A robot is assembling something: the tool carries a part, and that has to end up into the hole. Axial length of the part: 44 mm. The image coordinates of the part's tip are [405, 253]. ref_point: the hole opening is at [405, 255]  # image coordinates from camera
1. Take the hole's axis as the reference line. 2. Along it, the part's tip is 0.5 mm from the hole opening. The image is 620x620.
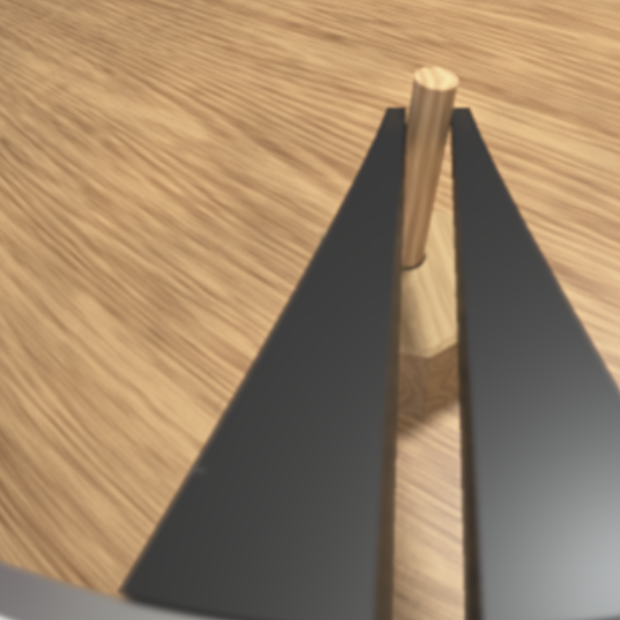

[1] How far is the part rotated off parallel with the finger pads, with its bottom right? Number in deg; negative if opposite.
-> -8
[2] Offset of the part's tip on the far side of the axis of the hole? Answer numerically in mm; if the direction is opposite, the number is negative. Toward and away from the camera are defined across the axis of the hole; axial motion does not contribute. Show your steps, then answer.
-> Bottom at [405, 253], hole at [405, 255]
Gap along the axis ≈ 0.5 mm
Pushed straight in, it lands at [405, 254]
Its miss has a component of 0.6 px away from the camera
Scale that way ≈ 3.32 px/mm
Offset = 0.6 / 3.32 = 0.2 mm
Final answer: 0.2
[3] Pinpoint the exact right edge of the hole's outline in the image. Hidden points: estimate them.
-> [425, 255]
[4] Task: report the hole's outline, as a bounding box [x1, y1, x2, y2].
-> [385, 241, 424, 269]
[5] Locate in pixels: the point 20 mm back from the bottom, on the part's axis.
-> [418, 182]
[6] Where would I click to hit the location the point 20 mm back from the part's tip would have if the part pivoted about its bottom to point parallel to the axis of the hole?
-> [408, 181]
